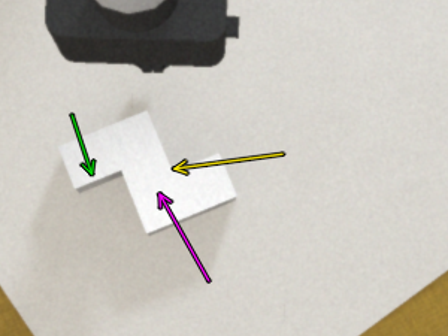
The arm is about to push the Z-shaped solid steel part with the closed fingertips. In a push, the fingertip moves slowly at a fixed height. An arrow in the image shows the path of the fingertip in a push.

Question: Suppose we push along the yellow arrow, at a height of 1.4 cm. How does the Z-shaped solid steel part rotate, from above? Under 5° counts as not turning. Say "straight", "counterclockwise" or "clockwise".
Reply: straight
